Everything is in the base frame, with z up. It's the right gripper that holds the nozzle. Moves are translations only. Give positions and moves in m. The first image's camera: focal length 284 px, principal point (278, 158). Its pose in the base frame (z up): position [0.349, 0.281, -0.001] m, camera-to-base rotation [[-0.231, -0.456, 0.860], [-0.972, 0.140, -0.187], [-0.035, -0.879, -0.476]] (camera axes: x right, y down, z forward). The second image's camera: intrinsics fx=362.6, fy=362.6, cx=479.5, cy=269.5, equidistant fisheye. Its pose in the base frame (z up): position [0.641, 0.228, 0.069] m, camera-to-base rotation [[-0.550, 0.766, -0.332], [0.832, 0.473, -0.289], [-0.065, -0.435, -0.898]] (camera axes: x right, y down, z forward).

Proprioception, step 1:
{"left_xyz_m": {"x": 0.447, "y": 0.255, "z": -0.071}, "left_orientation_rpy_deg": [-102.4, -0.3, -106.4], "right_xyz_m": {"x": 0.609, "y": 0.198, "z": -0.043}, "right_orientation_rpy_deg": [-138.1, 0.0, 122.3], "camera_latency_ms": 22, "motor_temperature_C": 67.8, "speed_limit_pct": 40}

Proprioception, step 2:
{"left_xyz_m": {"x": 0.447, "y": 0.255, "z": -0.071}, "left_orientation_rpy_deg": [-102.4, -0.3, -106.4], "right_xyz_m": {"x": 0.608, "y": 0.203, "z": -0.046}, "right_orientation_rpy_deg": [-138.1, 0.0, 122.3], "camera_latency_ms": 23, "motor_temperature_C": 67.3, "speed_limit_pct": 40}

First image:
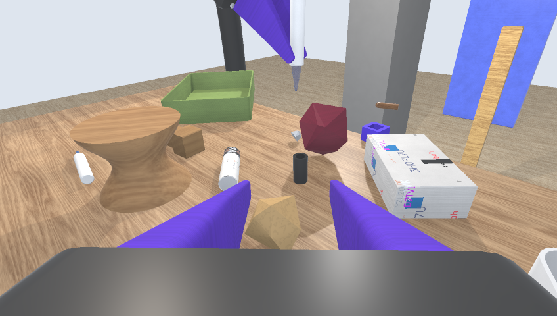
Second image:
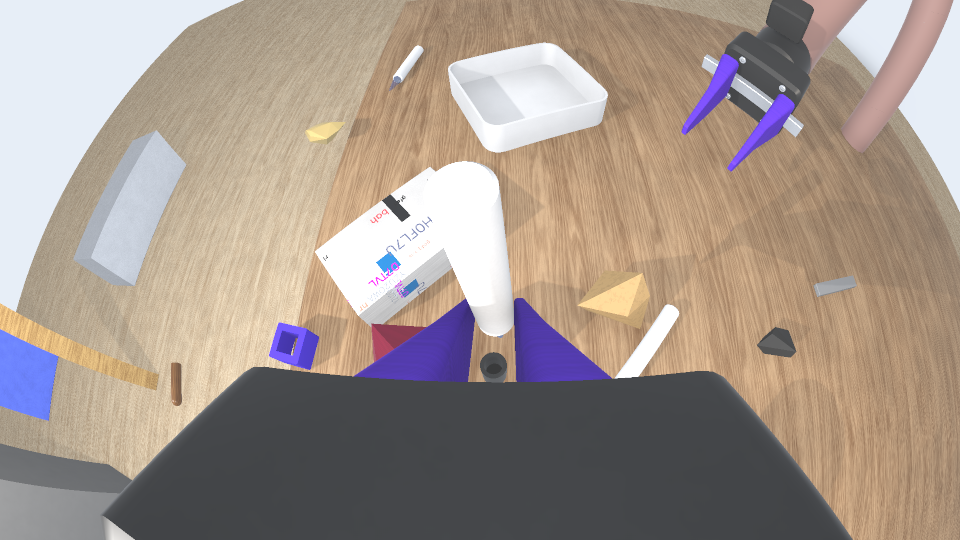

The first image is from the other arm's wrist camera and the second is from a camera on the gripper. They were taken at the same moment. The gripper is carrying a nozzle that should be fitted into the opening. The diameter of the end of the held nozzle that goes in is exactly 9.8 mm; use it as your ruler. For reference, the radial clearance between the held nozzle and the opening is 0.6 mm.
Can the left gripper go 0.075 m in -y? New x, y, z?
{"x": 0.447, "y": 0.180, "z": -0.071}

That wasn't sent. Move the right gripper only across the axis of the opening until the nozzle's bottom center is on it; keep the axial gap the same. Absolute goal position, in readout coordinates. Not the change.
{"x": 0.609, "y": 0.198, "z": -0.046}
